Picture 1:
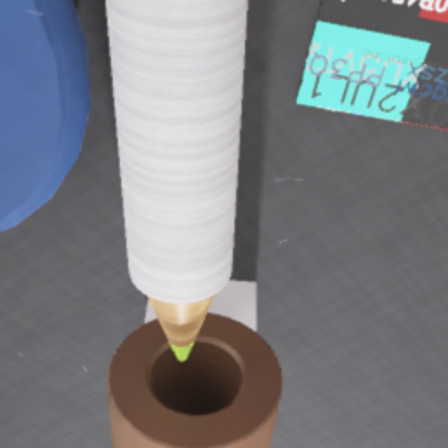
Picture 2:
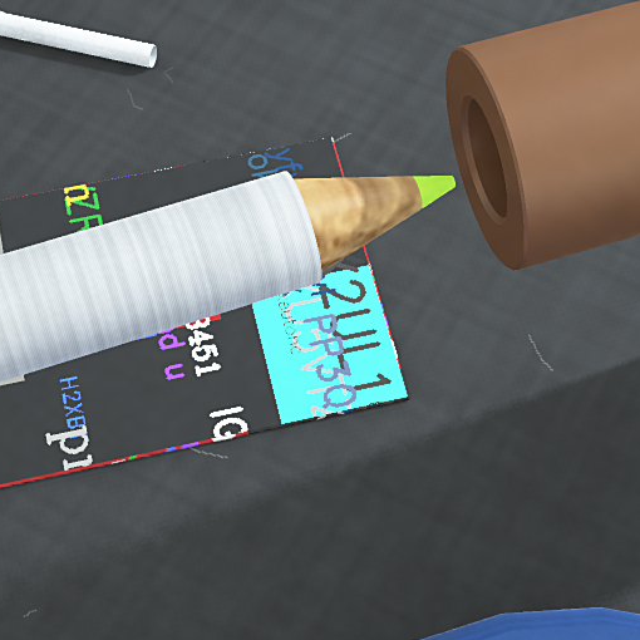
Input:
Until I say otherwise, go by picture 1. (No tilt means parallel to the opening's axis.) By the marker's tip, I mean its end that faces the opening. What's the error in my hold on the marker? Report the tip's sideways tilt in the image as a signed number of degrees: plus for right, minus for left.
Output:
2°

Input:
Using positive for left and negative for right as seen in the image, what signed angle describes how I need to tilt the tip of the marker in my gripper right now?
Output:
2°

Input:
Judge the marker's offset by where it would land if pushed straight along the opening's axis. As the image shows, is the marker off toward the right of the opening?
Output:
No

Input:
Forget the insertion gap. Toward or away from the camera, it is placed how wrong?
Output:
Too much toward the camera
